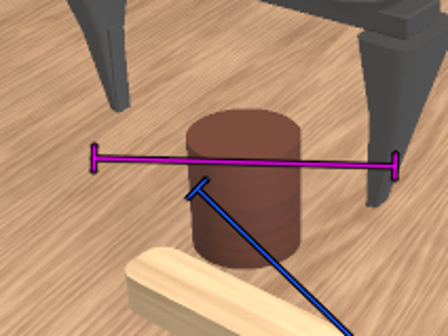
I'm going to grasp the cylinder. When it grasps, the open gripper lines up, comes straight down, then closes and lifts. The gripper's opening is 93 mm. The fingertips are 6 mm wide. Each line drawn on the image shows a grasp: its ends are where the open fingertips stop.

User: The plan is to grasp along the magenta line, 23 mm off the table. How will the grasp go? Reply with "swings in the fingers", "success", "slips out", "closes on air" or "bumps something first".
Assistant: success
